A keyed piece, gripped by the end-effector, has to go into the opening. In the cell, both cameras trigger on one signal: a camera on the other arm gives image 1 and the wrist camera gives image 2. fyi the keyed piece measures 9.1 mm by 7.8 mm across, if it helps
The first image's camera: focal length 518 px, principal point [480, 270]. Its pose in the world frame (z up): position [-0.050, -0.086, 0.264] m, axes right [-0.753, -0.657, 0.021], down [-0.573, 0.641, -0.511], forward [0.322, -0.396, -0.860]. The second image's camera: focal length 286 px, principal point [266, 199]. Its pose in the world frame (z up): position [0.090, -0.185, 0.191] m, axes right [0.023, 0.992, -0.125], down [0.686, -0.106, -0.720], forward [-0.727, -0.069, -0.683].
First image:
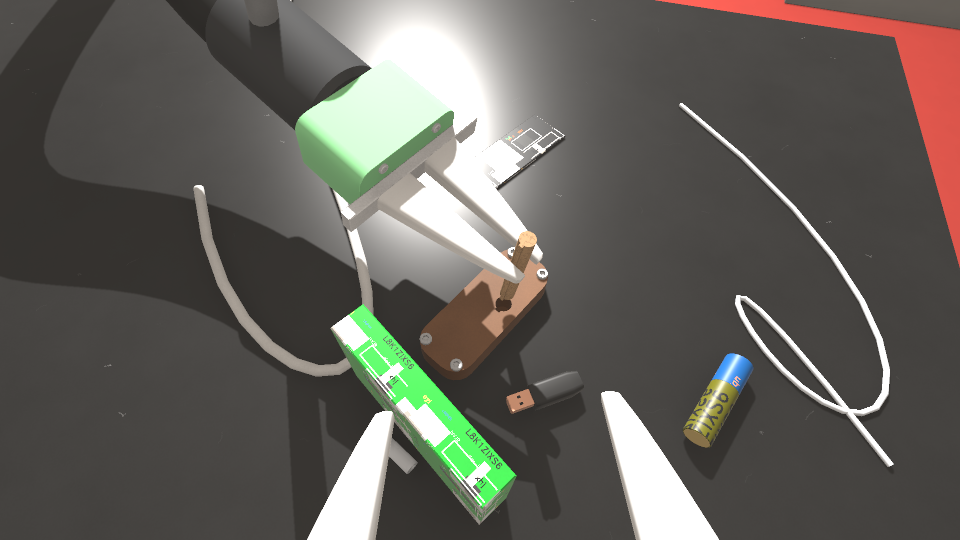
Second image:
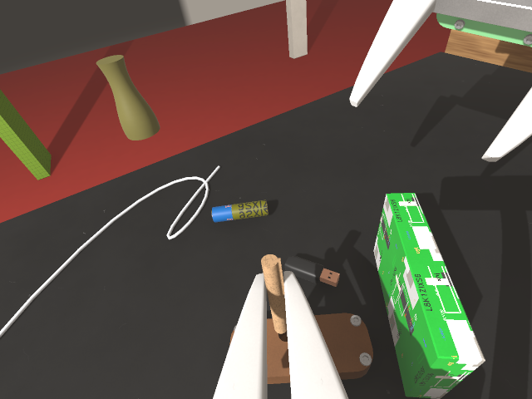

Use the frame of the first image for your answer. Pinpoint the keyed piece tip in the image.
[507, 293]

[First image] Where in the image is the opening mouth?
[503, 303]

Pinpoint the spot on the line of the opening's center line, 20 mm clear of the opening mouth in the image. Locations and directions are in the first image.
[505, 286]

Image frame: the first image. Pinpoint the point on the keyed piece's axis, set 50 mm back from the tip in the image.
[524, 247]

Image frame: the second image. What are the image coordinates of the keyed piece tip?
[281, 327]

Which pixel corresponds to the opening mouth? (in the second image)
[285, 333]

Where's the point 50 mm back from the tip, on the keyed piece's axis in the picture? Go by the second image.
[271, 271]

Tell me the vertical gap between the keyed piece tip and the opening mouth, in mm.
10 mm

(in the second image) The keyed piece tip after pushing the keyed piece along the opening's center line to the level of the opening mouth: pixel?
[282, 333]

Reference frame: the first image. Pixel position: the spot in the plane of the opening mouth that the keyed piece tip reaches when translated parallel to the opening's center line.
[506, 301]

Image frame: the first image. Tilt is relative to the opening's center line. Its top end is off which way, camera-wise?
Toward the camera.

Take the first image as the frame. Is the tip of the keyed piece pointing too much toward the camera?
No

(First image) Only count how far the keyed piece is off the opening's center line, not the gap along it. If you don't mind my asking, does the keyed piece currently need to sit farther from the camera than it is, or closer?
closer

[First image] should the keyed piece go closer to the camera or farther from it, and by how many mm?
closer to the camera, 1 mm

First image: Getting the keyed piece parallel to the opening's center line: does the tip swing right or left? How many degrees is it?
Right, 5°

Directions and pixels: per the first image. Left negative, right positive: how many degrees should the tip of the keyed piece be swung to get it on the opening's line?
5°

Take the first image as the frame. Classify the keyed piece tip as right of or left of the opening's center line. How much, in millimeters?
Right, 1 mm

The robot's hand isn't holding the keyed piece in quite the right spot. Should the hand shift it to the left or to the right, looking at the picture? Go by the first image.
It should shift it to the left.
